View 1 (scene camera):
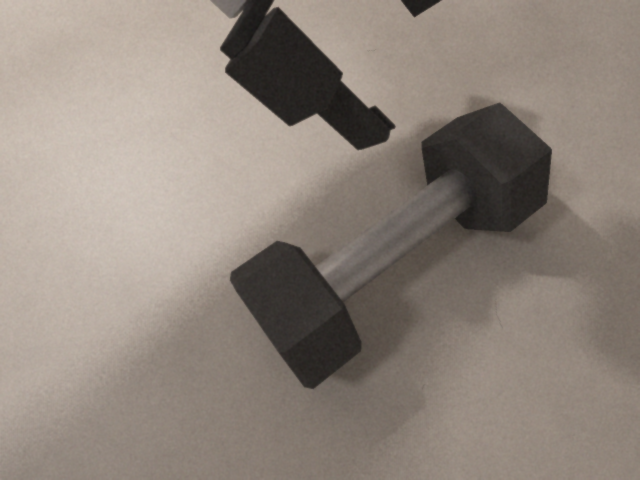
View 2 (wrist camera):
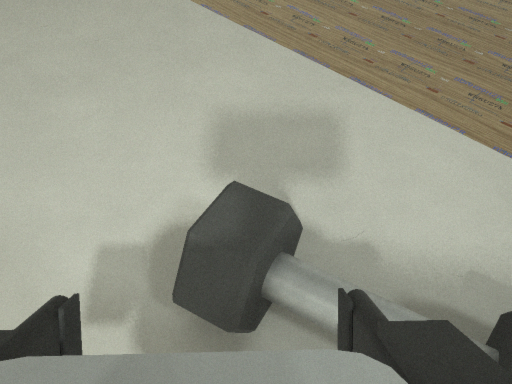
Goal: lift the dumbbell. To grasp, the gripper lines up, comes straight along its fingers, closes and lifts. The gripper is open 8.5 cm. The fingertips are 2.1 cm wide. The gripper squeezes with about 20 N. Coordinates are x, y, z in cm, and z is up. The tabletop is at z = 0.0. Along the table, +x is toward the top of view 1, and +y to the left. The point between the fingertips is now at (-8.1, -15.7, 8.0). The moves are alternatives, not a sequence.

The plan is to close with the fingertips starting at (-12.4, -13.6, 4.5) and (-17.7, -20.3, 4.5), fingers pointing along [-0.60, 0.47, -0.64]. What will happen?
It slips out of the fingers as they lift.

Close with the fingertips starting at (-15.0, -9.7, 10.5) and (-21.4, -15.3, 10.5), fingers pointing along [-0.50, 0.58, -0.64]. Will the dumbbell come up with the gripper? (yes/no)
no

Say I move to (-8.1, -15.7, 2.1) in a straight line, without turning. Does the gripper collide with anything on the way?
No

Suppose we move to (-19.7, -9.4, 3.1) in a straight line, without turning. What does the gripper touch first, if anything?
The dumbbell

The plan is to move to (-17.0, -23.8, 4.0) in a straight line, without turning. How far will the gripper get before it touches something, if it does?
About 6.5 cm

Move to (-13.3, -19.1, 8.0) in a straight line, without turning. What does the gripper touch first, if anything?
Nothing
